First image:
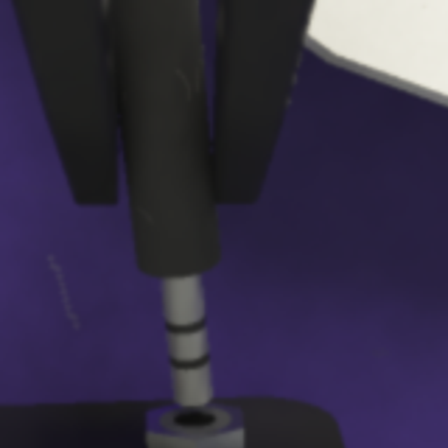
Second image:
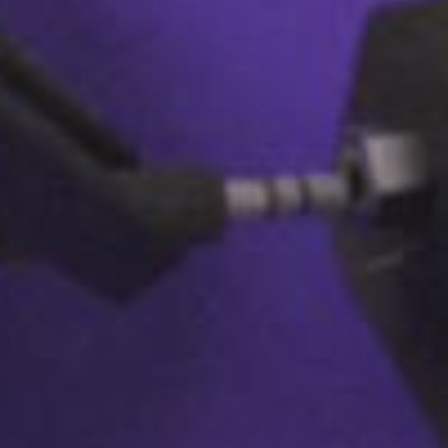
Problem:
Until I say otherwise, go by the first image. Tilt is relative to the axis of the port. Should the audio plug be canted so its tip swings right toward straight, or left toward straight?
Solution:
Left
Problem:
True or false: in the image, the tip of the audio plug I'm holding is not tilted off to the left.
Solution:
True
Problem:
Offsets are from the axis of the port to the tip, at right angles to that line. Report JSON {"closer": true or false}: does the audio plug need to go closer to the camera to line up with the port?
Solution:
{"closer": true}
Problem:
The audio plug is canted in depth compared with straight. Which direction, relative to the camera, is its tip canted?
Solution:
Away from the camera
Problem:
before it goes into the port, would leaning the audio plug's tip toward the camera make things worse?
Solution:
no
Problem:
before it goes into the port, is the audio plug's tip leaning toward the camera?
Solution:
no
